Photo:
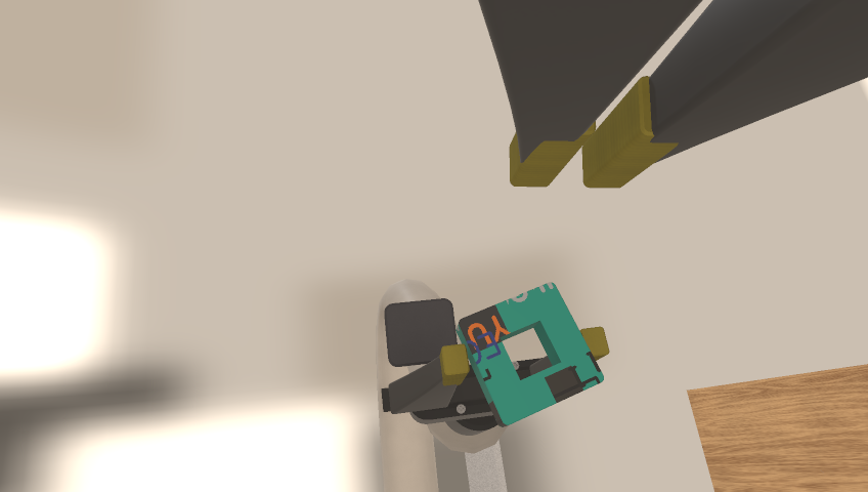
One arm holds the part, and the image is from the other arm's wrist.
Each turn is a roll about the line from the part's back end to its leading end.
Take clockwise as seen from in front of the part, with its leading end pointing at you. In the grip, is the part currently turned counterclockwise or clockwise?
Counterclockwise

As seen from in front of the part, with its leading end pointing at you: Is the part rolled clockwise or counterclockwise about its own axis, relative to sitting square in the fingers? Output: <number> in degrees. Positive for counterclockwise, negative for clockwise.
15.6

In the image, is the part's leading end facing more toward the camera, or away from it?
Toward
